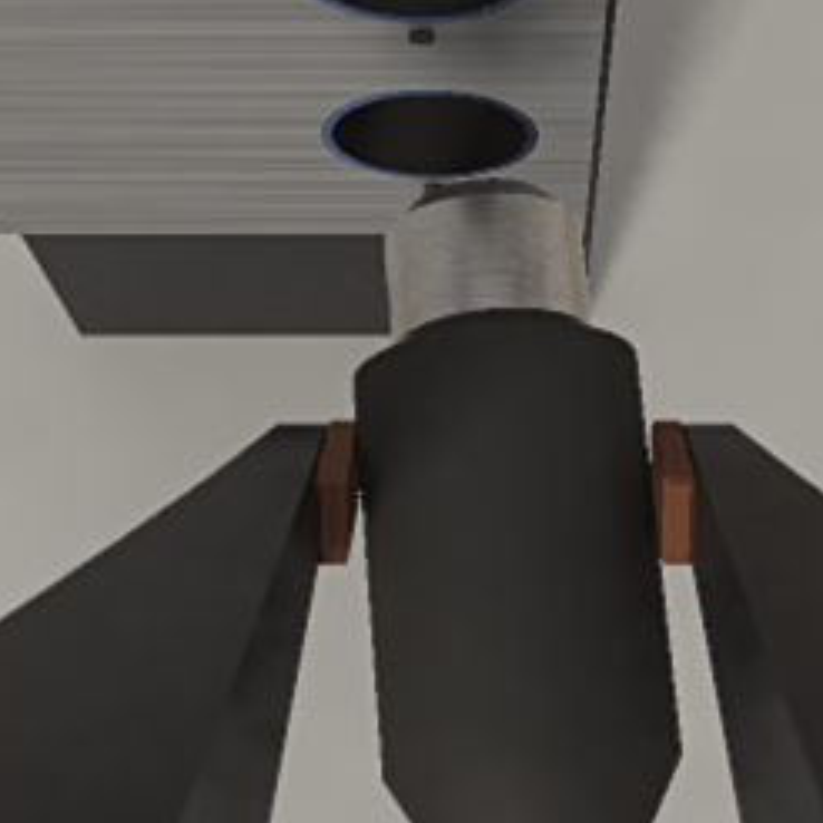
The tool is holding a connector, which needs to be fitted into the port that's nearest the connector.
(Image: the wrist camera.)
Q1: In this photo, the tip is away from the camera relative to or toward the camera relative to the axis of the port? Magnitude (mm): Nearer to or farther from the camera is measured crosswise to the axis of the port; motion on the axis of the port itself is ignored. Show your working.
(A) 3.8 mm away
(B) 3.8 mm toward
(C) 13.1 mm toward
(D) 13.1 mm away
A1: Tip at (479, 207), port at (429, 136)
Gap along the axis ≈ 7.7 mm
Pushed straight in, it lands at (480, 117)
Its miss has a component of 19.1 px toward the camera
Scale that way ≈ 5.07 px/mm
Offset = 19.1 / 5.07 = 3.8 mm
Answer: B

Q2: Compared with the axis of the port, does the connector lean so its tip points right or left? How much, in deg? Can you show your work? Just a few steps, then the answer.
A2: Tip at (479, 207)
30 mm back along its center line: (514, 570)
If it were straight, that would be at (478, 574)
The difference has a component of 35.2 px right
At about 13.12 px/mm, that's 35.2 / 13.12 = 2.7 mm
Its rear end leans asin(2.7 / 30) = 5° that way, so its tip points left
Answer: left, 5°

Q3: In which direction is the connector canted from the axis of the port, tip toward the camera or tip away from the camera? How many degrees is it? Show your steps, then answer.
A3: Tip at (479, 207)
30 mm back along its center line: (514, 570)
If it were straight, that would be at (478, 574)
The difference has a component of 2.6 px toward the camera
At about 2.81 px/mm, that's 2.6 / 2.81 = 0.9 mm
Its rear end leans asin(0.9 / 30) = 2° that way, so its tip points away from the camera
Answer: away, 2°

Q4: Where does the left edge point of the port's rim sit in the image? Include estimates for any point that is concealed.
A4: (331, 135)

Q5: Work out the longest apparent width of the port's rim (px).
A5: 196 px

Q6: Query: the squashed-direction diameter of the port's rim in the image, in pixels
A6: 80 px

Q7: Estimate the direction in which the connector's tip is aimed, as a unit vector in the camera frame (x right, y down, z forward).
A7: [-0.09, -0.96, 0.27]

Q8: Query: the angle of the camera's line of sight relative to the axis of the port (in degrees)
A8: 66°
